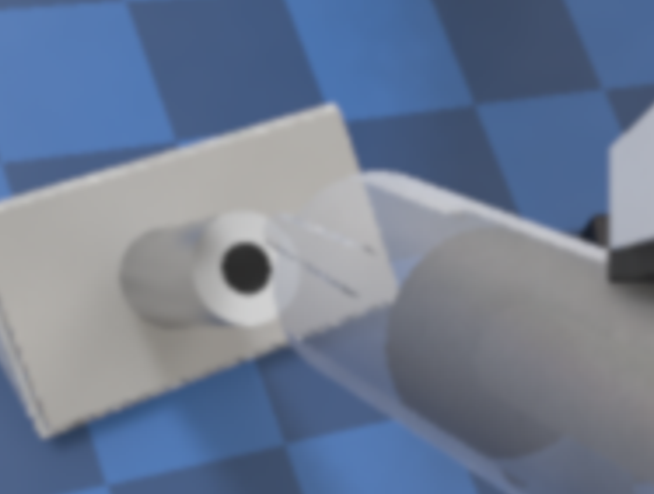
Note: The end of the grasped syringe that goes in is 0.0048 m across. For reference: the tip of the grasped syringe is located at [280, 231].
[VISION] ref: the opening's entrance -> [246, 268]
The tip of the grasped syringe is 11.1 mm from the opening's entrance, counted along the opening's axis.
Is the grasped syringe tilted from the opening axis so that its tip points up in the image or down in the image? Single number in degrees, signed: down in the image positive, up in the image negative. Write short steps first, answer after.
Tip at [280, 231]
50 mm back along its center line: [518, 351]
If it were straight, that would be at [536, 187]
The difference has a component of 160.0 px down in the image
At about 12.72 px/mm, that's 160.0 / 12.72 = 12.6 mm
Its tail end leans asin(12.6 / 50) = 15° that way, so its tip points up in the image
Final answer: -15
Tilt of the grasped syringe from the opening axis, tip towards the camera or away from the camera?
Away
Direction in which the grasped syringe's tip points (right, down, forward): [-0.55, -0.32, 0.77]
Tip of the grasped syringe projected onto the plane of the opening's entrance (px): [240, 238]
